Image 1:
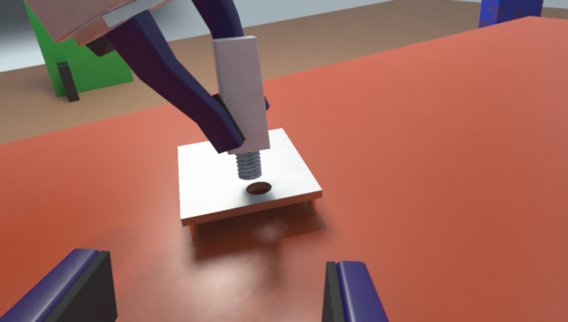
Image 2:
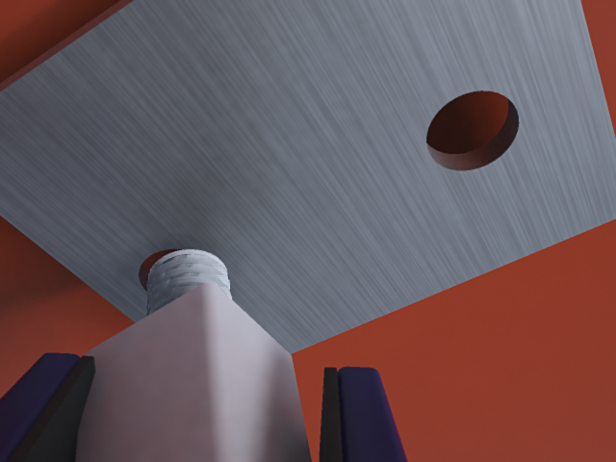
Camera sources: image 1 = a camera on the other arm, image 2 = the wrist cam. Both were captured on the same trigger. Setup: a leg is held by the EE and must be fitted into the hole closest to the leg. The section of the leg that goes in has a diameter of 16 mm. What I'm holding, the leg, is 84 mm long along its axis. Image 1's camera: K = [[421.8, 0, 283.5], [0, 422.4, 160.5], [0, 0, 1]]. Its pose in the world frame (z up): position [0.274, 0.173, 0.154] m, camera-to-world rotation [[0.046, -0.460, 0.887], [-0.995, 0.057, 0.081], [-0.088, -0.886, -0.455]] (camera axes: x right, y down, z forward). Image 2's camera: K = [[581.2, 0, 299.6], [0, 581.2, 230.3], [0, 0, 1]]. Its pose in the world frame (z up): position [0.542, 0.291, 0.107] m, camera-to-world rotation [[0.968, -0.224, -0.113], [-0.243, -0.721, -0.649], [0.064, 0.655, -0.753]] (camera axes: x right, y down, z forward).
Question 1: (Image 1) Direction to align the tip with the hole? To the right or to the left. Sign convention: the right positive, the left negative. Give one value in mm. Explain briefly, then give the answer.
Tip at (250, 175), hole at (258, 188)
Gap along the axis ≈ 6.3 mm
Pushed straight in, it lands at (251, 184)
Its miss has a component of 6.8 px to the left
Scale that way ≈ 1.58 px/mm
Offset = 6.8 / 1.58 = 4.3 mm
So: 4.3

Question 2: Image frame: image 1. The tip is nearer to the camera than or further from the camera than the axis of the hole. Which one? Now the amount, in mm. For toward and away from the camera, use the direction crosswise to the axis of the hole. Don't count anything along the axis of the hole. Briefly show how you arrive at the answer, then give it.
Image 1: tip at (250, 175), hole at (258, 188)
Image 2: tip at (188, 277), hole at (178, 277)
Let g be the gap along the axis, d the offset away from image 1's camera, and s the offset to the right in image 1
s ≈ -4.3 mm
In image 1 it looks 8.3 mm out along the axis: 0.86 g + 0.5 d = 8.3
In image 2 it looks -0.2 mm out along the axis: 0.72 g - 0.42 d + 0.56 s = -0.2
Solving: g = 6.4 mm, d = 5.7 mm
So: Further, 5.7 mm

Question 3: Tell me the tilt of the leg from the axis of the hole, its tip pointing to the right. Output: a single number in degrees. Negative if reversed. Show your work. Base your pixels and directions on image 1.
Tip at (250, 175)
50 mm back along its center line: (240, 97)
If it were straight, that would be at (239, 100)
The difference has a component of 1.8 px to the right
At about 1.71 px/mm, that's 1.8 / 1.71 = 1.1 mm
Its tail end leans asin(1.1 / 50) = 1° that way, so its tip points to the left
So: -1

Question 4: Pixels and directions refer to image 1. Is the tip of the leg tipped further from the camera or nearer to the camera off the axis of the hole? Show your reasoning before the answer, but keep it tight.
Tip at (250, 175)
50 mm back along its center line: (240, 97)
If it were straight, that would be at (239, 100)
The difference has a component of 3.4 px further from the camera
At about 0.54 px/mm, that's 3.4 / 0.54 = 6.3 mm
Its tail end leans asin(6.3 / 50) = 7° that way, so its tip points nearer to the camera
So: Nearer
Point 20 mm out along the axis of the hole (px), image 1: (255, 159)
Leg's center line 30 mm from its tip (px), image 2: (196, 408)
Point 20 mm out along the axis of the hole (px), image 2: (168, 355)
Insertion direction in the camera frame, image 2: [-0.06, -0.66, 0.75]
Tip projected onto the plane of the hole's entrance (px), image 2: (191, 255)

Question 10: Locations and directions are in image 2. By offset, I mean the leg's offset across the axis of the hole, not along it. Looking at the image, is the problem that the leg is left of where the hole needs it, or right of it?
It's right of it.
